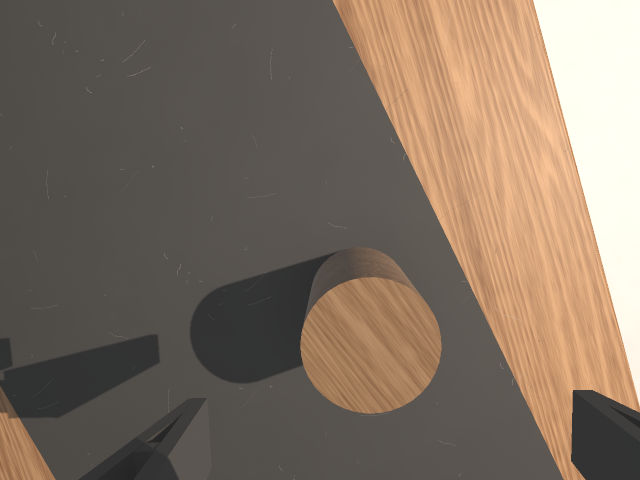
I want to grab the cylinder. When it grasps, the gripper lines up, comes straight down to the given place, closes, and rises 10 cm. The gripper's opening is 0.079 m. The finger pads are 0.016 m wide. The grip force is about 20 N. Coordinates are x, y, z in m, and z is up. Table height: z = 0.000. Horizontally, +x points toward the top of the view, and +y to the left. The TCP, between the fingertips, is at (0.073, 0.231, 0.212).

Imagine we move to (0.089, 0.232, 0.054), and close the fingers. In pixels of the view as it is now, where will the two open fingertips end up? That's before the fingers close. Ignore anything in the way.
(282, 254) and (431, 249)

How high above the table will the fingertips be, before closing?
0.054 m

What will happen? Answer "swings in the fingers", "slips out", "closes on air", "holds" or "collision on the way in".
slips out
